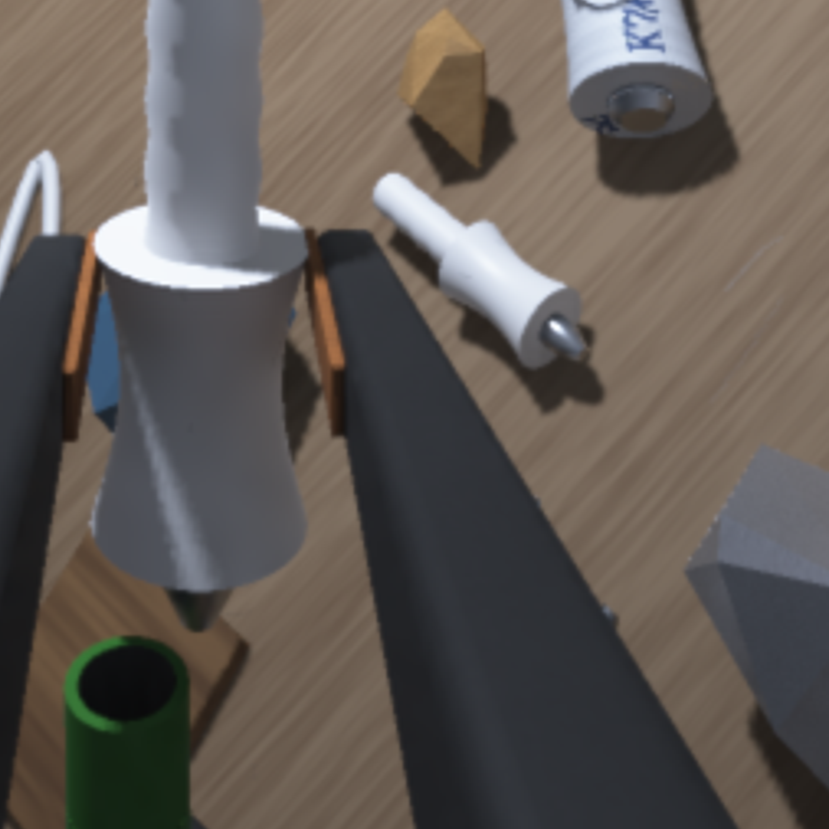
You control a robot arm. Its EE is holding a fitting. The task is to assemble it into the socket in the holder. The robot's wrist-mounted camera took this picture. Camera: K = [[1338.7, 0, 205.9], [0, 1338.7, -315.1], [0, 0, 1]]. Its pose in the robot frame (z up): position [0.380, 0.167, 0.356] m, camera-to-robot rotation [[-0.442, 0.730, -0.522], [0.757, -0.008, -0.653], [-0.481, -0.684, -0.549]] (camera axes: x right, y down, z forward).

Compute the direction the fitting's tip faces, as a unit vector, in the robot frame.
[0.74, -0.01, -0.67]
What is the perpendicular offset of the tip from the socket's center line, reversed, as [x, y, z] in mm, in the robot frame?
[7.6, -0.1, 7.6]
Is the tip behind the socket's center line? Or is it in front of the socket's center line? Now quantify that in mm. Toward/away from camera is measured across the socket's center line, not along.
Behind, 7.8 mm
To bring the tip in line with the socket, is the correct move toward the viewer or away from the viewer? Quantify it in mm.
Toward, 7.8 mm
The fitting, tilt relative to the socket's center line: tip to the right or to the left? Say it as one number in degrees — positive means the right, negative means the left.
-1
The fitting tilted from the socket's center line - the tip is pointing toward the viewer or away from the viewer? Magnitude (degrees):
Toward, 2°
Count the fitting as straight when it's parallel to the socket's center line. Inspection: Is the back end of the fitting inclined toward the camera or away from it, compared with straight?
The back end is inclined 2° away from the camera.
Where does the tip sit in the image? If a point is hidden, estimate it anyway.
(198, 619)
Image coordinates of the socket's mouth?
(126, 681)
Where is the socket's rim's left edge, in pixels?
(77, 683)
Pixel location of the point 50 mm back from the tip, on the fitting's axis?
(203, 147)
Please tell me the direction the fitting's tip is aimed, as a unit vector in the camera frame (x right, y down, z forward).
[-0.01, 1.00, -0.01]
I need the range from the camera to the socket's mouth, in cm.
16.7 cm
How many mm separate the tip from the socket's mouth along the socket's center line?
0.2 mm
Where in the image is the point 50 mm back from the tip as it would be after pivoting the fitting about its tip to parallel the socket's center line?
(192, 154)
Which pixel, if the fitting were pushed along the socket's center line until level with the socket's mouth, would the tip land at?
(198, 621)
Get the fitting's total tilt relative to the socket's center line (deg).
3°
